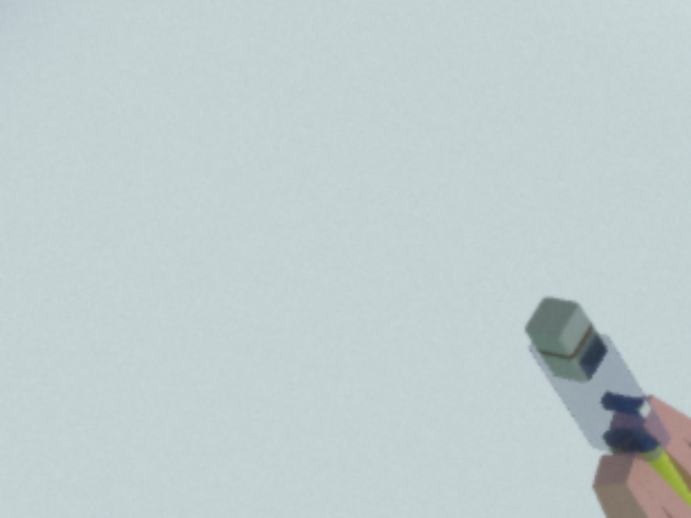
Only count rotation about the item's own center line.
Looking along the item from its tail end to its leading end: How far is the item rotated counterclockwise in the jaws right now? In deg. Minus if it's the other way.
+15.1
